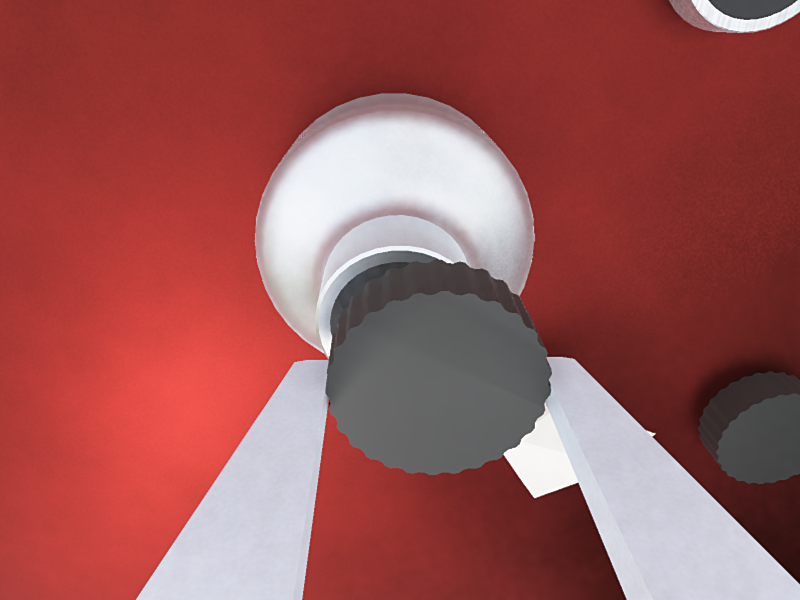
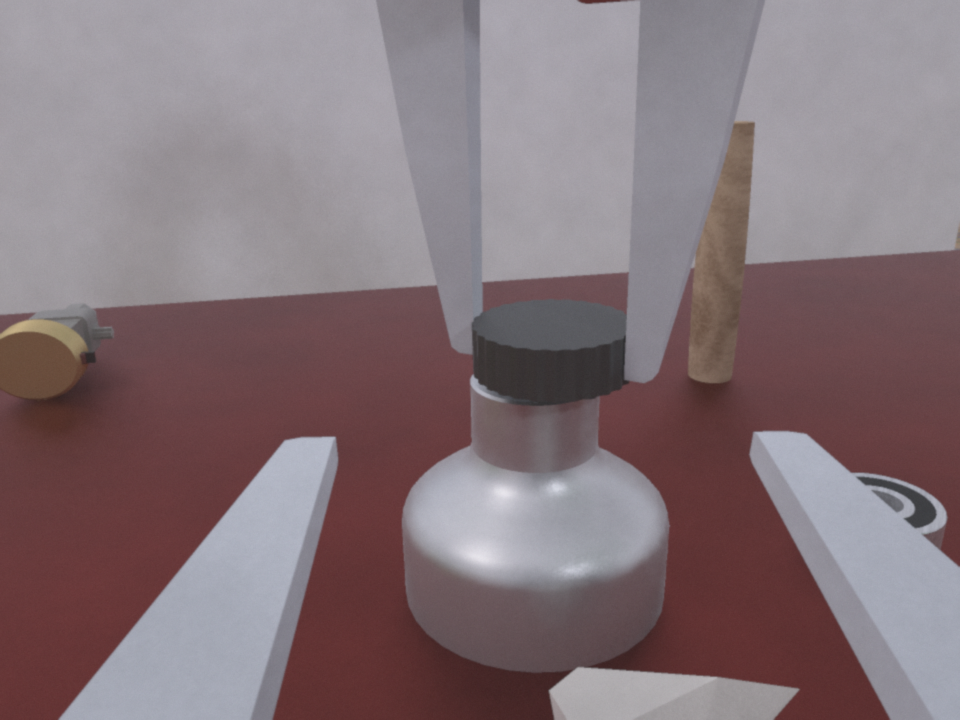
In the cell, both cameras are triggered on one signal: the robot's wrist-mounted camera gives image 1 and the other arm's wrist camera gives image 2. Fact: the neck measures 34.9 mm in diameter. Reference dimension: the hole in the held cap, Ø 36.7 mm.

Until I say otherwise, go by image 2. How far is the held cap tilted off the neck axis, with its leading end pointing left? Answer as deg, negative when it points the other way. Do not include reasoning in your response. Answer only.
-1

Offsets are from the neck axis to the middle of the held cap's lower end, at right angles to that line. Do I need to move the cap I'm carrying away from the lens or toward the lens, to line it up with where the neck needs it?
I need to move it away from the lens.
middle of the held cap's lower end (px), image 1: (432,352)
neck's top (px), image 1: (399,325)
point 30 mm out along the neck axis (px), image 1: (404,417)
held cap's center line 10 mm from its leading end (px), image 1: (436,381)
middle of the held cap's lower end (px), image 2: (552,370)
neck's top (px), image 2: (534,377)
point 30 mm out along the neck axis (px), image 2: (535,268)
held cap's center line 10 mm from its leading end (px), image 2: (552,333)
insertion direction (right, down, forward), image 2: [0.02, 0.94, 0.35]
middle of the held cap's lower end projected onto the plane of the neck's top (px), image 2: (552,386)
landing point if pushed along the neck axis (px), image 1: (431,341)
